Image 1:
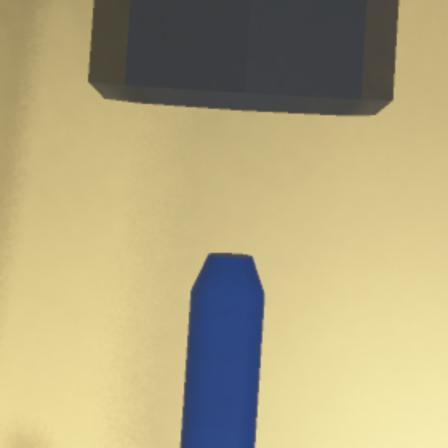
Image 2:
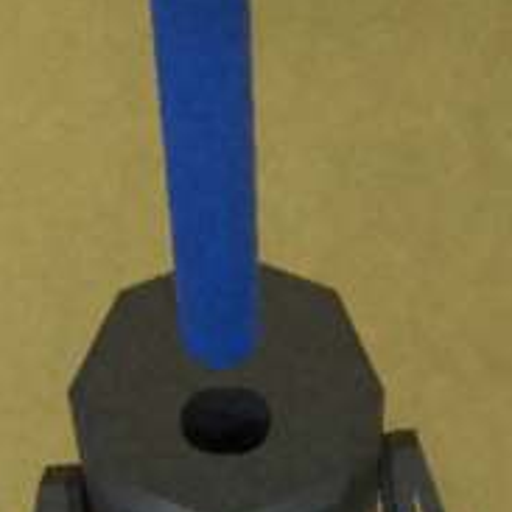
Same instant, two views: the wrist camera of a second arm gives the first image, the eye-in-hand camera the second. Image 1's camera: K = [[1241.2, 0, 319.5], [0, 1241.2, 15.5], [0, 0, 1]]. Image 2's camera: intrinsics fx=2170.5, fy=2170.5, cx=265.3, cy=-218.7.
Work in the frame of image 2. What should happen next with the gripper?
It's lined up and straight, so push it straight in.
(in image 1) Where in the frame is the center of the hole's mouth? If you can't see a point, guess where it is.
(240, 108)
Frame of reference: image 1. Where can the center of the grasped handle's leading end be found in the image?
(230, 255)
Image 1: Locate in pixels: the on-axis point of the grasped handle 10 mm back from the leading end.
(224, 347)
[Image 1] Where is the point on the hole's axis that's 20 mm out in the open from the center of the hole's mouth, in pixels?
(228, 291)
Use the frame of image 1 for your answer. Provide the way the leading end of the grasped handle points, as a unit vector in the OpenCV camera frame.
[0.06, -1.00, 0.05]
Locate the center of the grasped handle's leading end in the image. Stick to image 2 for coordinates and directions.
(221, 351)
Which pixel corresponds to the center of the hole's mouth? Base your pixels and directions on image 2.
(225, 420)
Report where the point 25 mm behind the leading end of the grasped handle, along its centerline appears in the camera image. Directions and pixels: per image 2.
(214, 226)
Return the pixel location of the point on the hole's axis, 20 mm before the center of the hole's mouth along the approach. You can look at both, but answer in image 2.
(220, 333)
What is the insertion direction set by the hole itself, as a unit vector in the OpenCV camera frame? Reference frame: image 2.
[0.01, 0.66, 0.75]
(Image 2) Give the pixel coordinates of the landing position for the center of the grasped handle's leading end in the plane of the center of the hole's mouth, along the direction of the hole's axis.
(225, 420)
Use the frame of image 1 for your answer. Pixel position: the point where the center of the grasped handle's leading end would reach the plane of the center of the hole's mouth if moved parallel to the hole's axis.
(240, 108)
